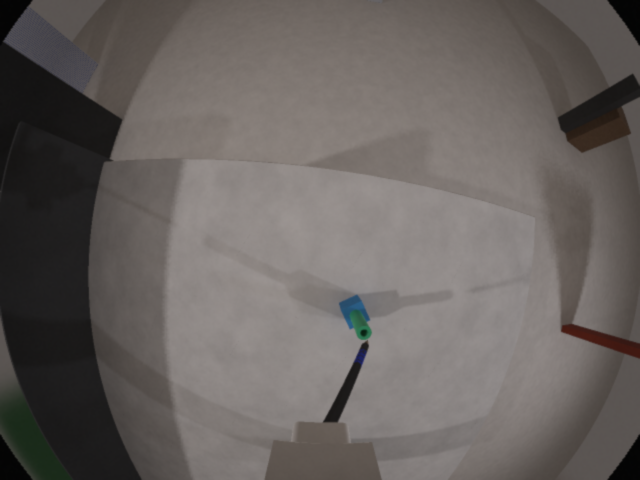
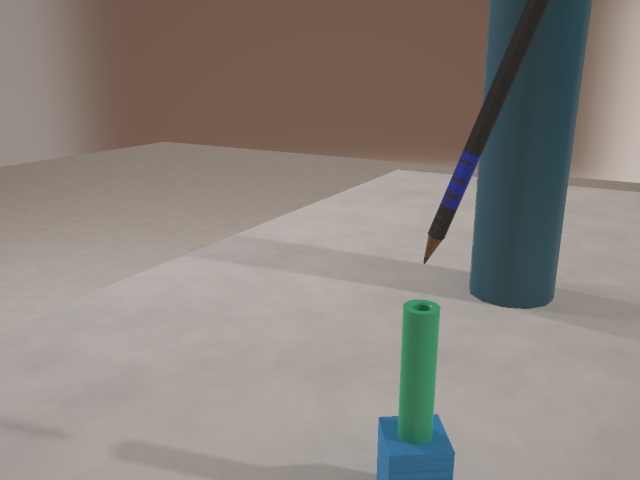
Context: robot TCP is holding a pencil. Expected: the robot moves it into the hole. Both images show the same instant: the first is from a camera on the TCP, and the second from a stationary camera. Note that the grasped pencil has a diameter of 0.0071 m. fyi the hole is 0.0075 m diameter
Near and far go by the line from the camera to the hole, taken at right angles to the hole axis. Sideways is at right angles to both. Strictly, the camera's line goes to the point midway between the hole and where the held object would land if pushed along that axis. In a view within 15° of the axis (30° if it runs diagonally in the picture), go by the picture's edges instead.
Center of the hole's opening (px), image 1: [364, 333]
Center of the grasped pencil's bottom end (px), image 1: [367, 340]
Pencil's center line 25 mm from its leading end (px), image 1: [362, 352]
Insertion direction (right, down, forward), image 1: [0.01, 0.03, 1.00]
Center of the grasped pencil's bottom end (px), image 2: [424, 263]
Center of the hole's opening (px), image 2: [421, 306]
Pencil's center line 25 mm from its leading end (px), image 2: [448, 206]
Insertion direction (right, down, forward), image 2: [-0.01, 0.96, 0.29]
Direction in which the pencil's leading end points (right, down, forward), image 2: [-0.32, 0.88, 0.36]
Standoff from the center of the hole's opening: 18 mm
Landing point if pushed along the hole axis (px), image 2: [421, 306]
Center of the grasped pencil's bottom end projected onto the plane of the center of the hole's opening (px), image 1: [364, 332]
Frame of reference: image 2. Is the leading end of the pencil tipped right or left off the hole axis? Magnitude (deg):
Left, 19°
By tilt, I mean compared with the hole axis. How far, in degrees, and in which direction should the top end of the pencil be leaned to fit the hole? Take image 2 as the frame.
19° to the left
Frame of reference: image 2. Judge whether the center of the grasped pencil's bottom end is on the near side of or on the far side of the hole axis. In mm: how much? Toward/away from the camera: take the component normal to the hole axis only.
0 mm
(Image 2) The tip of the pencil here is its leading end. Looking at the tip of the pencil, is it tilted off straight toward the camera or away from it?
Away
